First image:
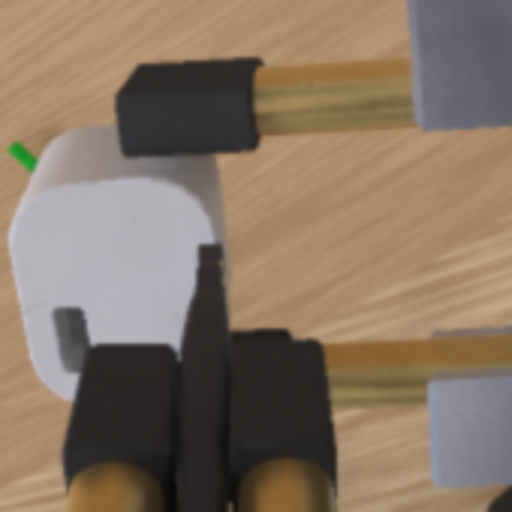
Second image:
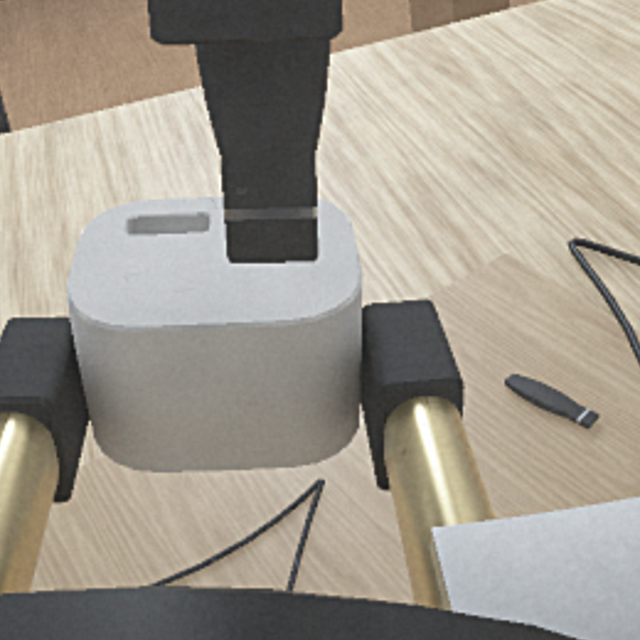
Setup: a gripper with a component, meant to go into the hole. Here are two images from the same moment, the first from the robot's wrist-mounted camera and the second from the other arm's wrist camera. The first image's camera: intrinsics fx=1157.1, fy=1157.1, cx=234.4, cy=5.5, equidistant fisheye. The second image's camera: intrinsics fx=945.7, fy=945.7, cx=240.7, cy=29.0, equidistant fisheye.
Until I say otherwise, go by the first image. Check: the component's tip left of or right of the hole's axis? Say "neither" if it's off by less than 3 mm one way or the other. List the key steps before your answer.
Leading end at (212, 275), hole at (74, 341)
Gap along the axis ≈ 7.7 mm
Pushed straight in, it lands at (213, 245)
Its miss has a component of 122.2 px right
Scale that way ≈ 8.36 px/mm
Offset = 122.2 / 8.36 = 14.6 mm
Answer: Right
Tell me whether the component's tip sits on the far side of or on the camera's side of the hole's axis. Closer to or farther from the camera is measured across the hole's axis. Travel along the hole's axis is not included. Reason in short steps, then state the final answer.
The first image: leading end at (212, 275), hole at (74, 341)
The second image: leading end at (273, 254), hole at (168, 223)
Let g be the gap along the axis, d the offset away from the first image's camera, and s the offset to the right in the first image
s ≈ 14.6 mm
In the first image it looks -11.0 mm out along the axis: 0.52 g + 0.85 d - 0.08 s = -11.0
In the second image it looks -3.9 mm out along the axis: 0.85 g + 0.2 d - 0.49 s = -3.9
Solving: g = 7.7 mm, d = -16.2 mm
Answer: Camera's side
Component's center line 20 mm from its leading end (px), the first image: (208, 368)
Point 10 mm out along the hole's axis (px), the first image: (63, 384)
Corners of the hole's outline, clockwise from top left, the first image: (52, 308), (84, 306), (95, 372), (64, 374)
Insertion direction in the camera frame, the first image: [0.00, -0.23, 0.97]
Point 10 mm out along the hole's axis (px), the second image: (159, 146)
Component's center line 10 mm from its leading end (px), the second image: (268, 160)
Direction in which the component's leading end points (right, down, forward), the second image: [0.05, 0.93, 0.35]
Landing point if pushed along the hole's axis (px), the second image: (276, 319)
